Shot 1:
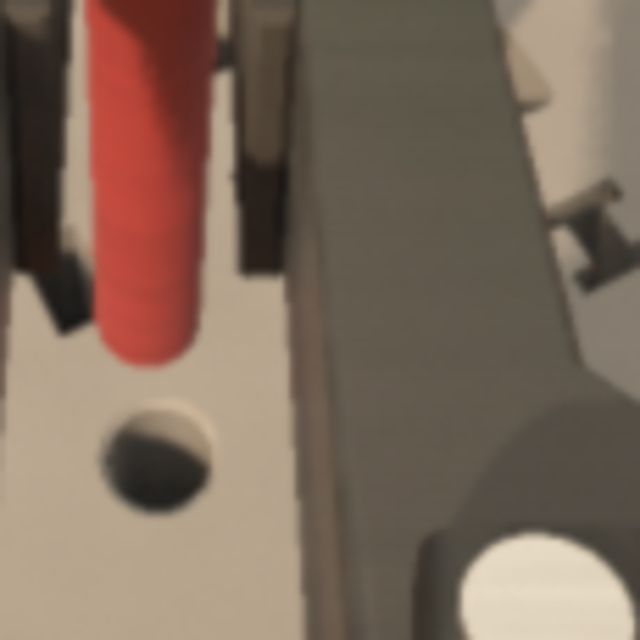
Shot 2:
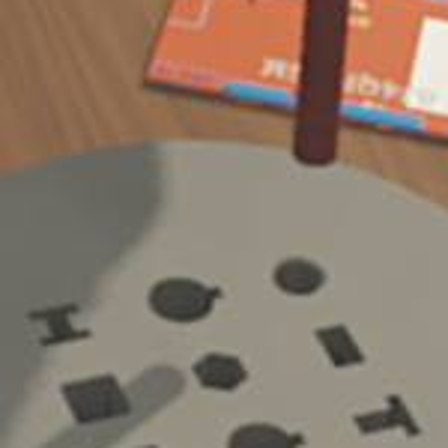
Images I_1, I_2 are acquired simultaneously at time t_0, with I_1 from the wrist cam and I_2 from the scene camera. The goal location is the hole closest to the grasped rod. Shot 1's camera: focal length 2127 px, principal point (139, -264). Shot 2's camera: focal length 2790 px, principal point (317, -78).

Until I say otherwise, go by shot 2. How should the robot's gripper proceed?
Swing the grasped rod's top 3 degrees to the right and 3 degrees toward the viewer, pivoting on its tip. Shift the grasped rod 0.0011 m toward the viewer. Then push it straight in.
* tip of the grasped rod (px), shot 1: (148, 317)
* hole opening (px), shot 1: (159, 456)
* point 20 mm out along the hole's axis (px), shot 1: (148, 338)
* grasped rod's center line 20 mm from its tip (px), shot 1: (149, 182)
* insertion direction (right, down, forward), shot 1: [0.05, 0.67, 0.74]
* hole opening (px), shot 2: (297, 275)
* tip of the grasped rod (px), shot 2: (314, 153)
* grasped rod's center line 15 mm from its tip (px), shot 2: (321, 77)
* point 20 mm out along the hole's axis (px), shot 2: (311, 183)
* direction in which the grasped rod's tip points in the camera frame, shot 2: [-0.07, 0.85, 0.52]
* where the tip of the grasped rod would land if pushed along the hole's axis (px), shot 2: (297, 271)
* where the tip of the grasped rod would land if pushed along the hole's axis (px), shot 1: (161, 469)
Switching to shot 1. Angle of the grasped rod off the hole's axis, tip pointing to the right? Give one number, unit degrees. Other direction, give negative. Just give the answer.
-2
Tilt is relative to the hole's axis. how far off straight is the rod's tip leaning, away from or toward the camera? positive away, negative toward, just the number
+3°
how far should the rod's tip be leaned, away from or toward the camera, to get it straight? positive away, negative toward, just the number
-3°
